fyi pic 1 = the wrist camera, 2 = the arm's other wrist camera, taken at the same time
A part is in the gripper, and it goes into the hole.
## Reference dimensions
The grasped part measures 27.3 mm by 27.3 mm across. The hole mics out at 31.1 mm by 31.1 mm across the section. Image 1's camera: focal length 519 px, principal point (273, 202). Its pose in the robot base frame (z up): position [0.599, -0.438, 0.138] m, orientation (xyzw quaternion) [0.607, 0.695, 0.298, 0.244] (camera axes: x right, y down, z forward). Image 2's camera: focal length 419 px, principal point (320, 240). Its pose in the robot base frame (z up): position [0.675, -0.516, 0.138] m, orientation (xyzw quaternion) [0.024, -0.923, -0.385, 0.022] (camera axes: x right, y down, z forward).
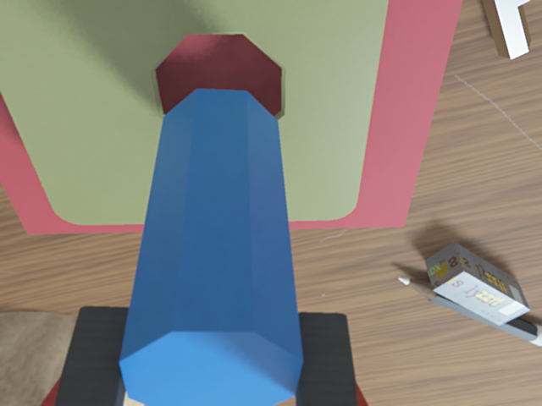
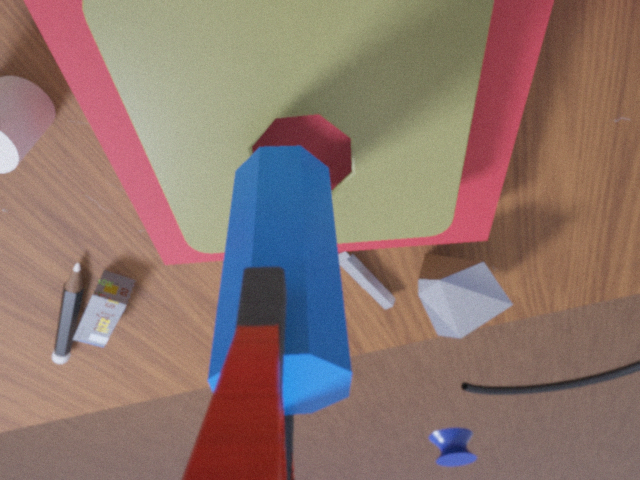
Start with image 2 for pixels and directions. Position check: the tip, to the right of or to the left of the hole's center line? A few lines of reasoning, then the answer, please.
Tip at (283, 184), hole at (303, 161)
Gap along the axis ≈ 10.6 mm
Pushed straight in, it lands at (284, 164)
Its miss has a component of 18.4 px to the left
Scale that way ≈ 3.13 px/mm
Offset = 18.4 / 3.13 = 5.9 mm
Answer: Left

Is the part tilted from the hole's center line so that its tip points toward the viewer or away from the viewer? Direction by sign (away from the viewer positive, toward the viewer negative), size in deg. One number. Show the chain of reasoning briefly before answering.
If it were straight, the part would be seen about 38° from end-on
It's seen about 39° from end-on
Its tail end leans 39 - 38 = 1° away from the viewer, so its tip points toward the viewer
Answer: -1

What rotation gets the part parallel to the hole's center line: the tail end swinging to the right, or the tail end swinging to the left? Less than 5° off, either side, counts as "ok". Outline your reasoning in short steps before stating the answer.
Tip at (283, 184)
30 mm back along its center line: (282, 259)
If it were straight, that would be at (278, 257)
The difference has a component of 4.3 px to the right
At about 3.96 px/mm, that's 4.3 / 3.96 = 1.1 mm
Its tail end leans asin(1.1 / 30) = 2° that way, so its tip points to the left
Answer: ok

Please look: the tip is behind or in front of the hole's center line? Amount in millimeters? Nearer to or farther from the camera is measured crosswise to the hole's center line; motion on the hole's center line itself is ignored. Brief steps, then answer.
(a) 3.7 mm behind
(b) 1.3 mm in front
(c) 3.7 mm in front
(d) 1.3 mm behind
Image 2: tip at (283, 184), hole at (303, 161)
Image 1: tip at (221, 138), hole at (220, 93)
Let g be the gap along the axis, d the offset away from image 2's camera, and s the offset to the right in image 2
s ≈ -5.9 mm
In image 2 it looks 6.9 mm out along the axis: 0.57 g + 0.82 d + 0.03 s = 6.9
In image 1 it looks 1.2 mm across the axis (right is positive): 1.0 d + 0.01 s = 1.2
Solving: g = 10.6 mm, d = 1.3 mm
Answer: d
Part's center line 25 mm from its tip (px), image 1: (218, 208)
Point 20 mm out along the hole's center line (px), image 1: (215, 143)
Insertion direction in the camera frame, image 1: [-0.02, -0.71, 0.70]
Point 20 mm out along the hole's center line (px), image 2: (302, 202)
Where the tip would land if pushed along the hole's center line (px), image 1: (223, 113)

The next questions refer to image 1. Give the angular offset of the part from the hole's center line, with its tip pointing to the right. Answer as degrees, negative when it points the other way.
-1

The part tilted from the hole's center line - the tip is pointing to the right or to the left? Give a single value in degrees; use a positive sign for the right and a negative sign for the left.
-1

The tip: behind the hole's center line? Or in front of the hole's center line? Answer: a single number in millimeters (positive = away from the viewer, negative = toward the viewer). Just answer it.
5.9

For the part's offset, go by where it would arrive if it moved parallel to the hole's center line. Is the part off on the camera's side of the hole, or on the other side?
the other side
